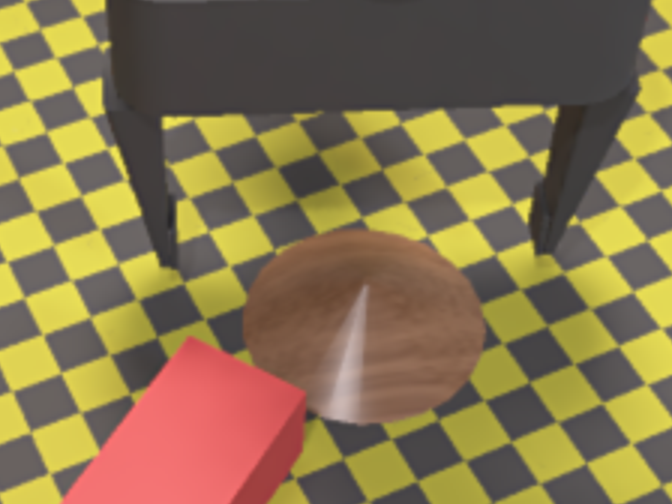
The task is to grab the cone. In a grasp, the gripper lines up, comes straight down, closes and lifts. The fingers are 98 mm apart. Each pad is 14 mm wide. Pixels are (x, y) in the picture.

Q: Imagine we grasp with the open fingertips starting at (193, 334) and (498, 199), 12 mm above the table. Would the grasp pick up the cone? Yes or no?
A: No
